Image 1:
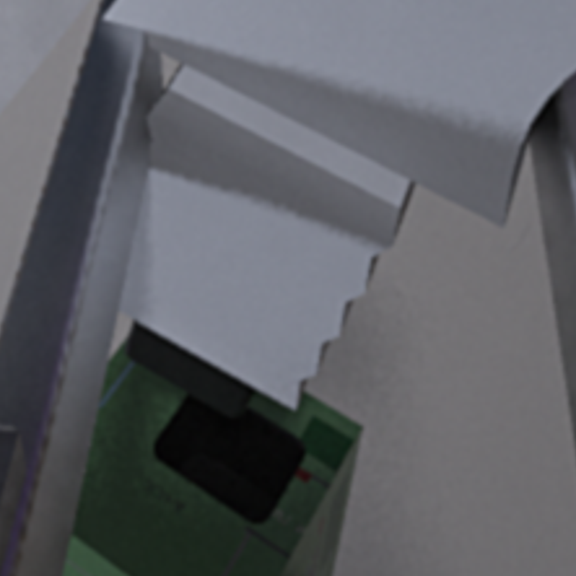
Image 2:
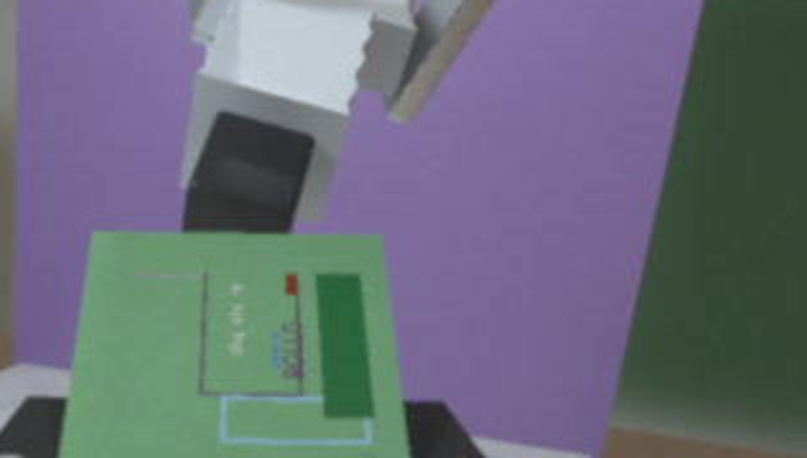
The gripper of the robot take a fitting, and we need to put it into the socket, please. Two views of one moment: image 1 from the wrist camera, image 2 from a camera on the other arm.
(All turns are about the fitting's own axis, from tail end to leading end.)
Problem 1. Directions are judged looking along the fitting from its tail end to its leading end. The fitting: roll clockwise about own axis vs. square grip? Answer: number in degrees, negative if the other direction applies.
18.1
